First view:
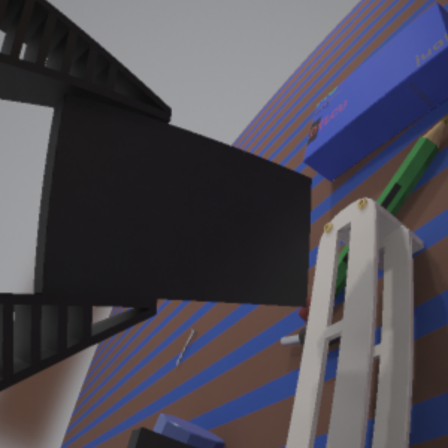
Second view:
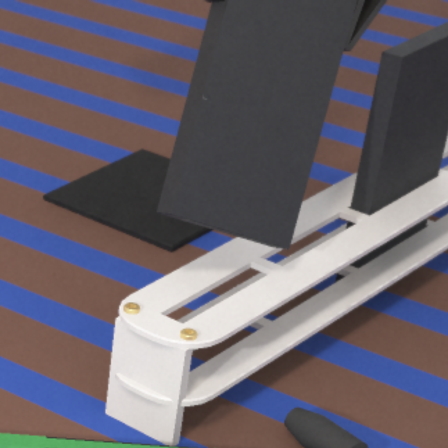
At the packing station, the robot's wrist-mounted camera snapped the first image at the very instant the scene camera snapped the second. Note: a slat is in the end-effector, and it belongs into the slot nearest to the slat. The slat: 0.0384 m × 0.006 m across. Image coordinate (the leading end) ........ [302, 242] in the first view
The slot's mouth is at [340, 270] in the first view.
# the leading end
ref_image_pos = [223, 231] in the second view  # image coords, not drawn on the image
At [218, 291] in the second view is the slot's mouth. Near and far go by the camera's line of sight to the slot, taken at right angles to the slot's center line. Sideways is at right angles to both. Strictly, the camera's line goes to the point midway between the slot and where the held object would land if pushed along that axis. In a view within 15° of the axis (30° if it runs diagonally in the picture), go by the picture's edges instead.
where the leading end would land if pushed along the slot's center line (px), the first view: [342, 269]
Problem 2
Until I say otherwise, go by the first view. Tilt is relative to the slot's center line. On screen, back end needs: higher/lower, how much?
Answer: Higher, 12°
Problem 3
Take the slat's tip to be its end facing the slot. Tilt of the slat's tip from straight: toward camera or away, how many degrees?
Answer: Away, 29°
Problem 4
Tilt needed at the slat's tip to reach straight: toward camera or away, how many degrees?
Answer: Toward, 29°
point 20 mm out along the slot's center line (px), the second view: [229, 220]
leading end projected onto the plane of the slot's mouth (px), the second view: [215, 290]
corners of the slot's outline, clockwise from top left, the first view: [337, 230], [351, 221], [342, 319], [326, 327]
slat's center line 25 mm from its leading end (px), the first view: [241, 227]
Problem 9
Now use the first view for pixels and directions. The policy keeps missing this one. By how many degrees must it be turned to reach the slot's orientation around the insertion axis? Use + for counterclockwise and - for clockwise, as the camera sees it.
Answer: 21°
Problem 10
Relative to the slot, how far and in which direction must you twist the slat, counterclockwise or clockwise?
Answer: Twist it 21° counterclockwise.
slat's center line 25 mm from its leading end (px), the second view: [250, 132]
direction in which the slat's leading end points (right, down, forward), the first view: [0.73, 0.01, 0.68]
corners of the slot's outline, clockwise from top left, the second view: [159, 313], [251, 261], [274, 270], [182, 323]
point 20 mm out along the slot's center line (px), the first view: [290, 237]
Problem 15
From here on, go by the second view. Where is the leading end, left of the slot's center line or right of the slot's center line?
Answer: left
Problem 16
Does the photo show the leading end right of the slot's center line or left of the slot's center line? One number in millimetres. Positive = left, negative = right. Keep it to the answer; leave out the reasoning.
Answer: 1
